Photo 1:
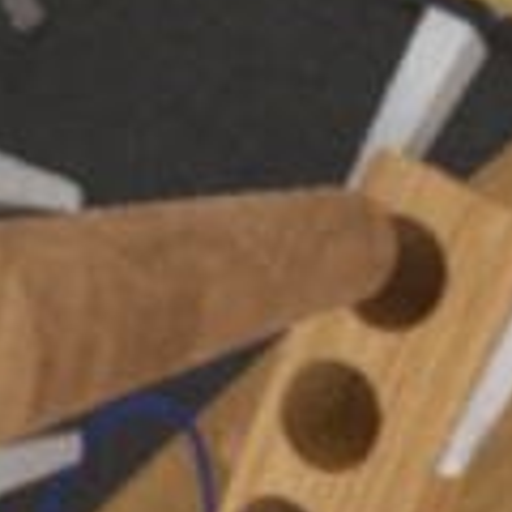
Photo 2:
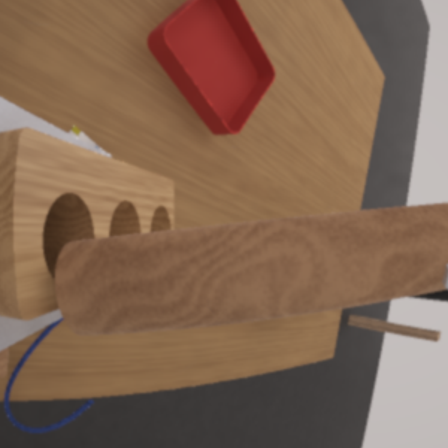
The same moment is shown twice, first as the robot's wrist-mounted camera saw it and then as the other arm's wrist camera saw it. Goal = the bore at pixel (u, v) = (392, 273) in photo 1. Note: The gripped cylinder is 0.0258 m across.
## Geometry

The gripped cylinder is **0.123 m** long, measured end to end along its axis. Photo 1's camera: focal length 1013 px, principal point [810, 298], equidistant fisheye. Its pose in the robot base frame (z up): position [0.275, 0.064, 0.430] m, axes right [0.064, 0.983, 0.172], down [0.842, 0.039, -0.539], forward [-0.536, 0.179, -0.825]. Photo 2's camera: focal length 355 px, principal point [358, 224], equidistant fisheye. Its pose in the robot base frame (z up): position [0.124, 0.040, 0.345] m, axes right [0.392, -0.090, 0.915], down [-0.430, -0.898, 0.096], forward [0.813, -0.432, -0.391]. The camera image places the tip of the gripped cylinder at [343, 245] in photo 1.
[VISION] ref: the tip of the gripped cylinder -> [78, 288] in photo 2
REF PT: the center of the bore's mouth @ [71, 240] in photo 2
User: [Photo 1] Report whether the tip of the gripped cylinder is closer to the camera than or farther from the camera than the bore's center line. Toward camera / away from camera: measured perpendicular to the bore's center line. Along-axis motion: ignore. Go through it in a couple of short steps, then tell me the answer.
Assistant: Photo 1: tip at [343, 245], bore at [392, 273]
Photo 2: tip at [78, 288], bore at [71, 240]
Let g be the gap along the axis, d the offset away from photo 1's camera, and s the offset downward in photo 1
s ≈ -4.5 mm
In photo 1 it looks 12.0 mm out along the axis: 0.38 g + 0.92 d + 0.02 s = 12.0
In photo 2 it looks 2.0 mm out along the axis: 0.8 g + 0.22 d + 0.56 s = 2.0
Solving: g = 2.3 mm, d = 12.2 mm
Answer: Farther
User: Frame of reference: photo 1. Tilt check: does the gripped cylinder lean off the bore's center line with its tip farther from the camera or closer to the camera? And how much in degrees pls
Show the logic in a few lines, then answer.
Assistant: If it were straight, the gripped cylinder would be seen about 26° from end-on
It's seen about 23° from end-on
Its tail end leans 26 - 23 = 3° closer to the camera, so its tip points farther from the camera
Answer: Farther, 3 deg
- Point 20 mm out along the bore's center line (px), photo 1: [356, 268]
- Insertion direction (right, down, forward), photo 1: [-0.02, 0.02, 1.00]
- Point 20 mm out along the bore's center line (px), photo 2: [129, 241]
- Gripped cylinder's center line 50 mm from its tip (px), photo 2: [249, 271]
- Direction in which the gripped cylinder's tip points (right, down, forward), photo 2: [-0.95, 0.10, -0.28]
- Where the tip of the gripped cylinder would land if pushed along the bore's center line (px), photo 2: [72, 287]
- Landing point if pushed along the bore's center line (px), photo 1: [347, 246]
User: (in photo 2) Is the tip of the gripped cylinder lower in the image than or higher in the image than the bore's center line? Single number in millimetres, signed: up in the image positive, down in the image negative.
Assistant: -12.9
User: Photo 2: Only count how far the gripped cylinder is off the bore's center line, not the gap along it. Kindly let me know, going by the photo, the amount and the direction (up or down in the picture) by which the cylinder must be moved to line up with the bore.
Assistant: Up, 12.9 mm
